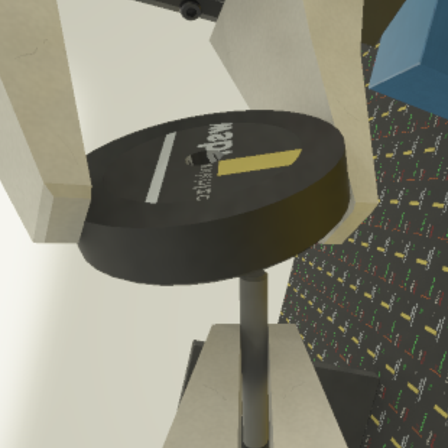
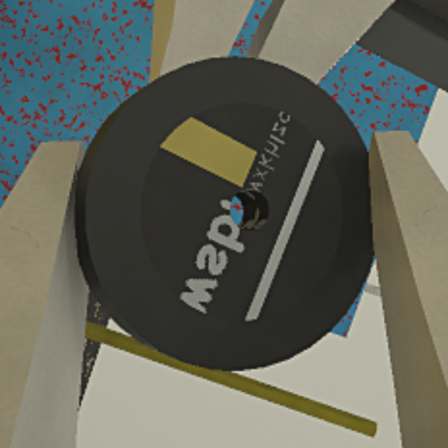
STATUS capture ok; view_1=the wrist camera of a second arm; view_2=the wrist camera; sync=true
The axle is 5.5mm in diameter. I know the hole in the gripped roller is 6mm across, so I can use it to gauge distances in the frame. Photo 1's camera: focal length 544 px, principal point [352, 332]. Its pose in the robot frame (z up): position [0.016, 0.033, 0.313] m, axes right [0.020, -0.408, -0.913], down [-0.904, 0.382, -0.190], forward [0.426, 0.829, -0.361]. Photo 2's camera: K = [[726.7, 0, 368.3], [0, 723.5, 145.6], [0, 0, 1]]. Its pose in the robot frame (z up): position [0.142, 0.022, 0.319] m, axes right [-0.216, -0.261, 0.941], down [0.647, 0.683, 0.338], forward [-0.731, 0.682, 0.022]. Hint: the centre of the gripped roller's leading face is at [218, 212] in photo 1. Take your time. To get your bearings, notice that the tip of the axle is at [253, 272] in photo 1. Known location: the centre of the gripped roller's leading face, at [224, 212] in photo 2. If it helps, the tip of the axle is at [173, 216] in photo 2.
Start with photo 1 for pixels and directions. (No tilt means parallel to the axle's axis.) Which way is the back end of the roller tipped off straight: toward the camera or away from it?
The back end is tipped toward the camera.

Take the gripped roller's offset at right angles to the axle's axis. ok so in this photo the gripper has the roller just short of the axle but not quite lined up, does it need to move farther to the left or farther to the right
farther to the right

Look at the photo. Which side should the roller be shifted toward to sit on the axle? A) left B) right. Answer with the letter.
B

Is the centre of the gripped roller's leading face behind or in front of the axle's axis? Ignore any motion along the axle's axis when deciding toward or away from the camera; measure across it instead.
in front

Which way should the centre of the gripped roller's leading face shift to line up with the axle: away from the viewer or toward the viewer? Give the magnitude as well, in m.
away, 0.0027 m

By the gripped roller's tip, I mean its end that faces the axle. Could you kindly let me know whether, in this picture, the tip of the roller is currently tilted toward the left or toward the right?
The tip is tilted toward the right.

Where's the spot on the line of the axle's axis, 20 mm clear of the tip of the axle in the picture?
[252, 164]

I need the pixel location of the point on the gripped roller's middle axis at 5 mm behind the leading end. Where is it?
[211, 184]

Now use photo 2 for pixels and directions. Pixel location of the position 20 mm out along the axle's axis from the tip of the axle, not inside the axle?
[188, 212]

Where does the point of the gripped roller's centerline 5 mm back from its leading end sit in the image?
[237, 210]

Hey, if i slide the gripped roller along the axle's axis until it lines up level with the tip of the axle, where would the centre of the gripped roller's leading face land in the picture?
[211, 214]

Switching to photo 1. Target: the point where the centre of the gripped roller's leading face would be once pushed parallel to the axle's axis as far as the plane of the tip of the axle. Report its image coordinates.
[222, 279]
